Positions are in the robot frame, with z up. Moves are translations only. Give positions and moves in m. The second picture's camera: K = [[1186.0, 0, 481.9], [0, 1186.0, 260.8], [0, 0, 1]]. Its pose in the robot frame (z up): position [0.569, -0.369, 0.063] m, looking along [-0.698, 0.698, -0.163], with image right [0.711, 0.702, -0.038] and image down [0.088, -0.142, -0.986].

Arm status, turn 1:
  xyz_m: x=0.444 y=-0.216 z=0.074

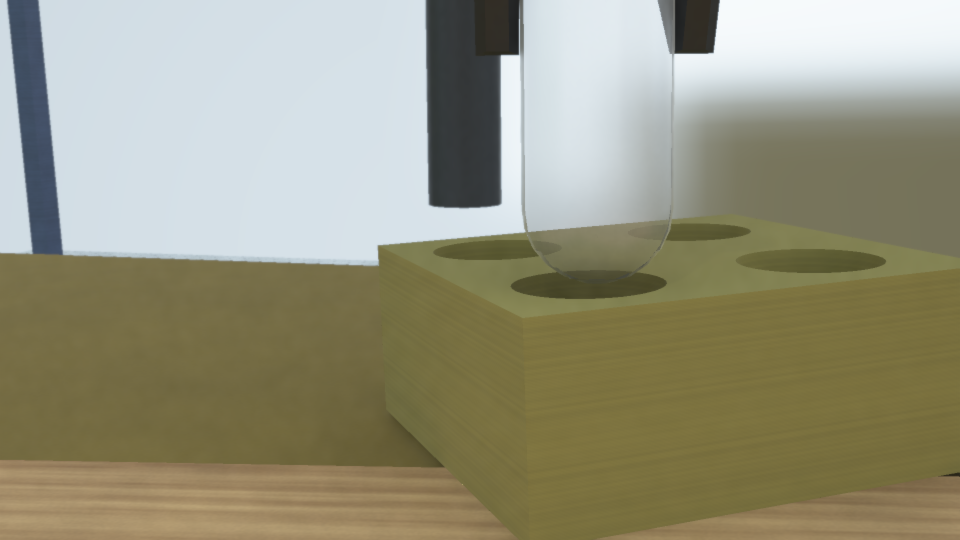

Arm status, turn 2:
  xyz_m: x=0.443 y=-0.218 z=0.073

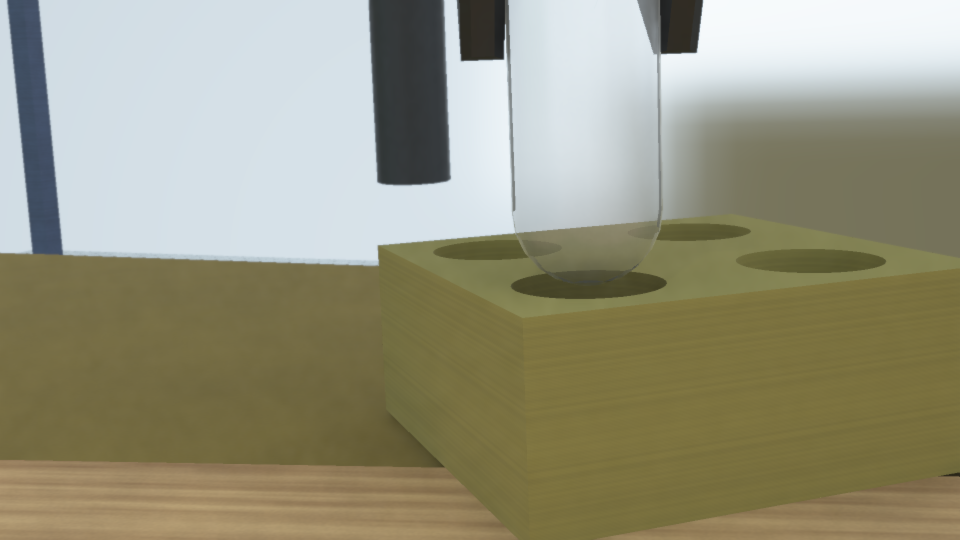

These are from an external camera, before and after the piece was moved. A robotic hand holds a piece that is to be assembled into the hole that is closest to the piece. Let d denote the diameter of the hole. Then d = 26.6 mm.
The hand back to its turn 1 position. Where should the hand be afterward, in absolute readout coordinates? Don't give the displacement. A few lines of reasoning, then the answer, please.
Now at x=0.443 y=-0.218 z=0.073
Move by x=0.001 y=0.002 z=0.001
x: 0.443 + 0.001 = 0.444
y: -0.218 + 0.002 = -0.216
z: 0.073 + 0.001 = 0.074
Final answer: x=0.444 y=-0.216 z=0.074
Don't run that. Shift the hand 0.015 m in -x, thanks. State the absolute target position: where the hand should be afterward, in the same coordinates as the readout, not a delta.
x=0.428 y=-0.218 z=0.073
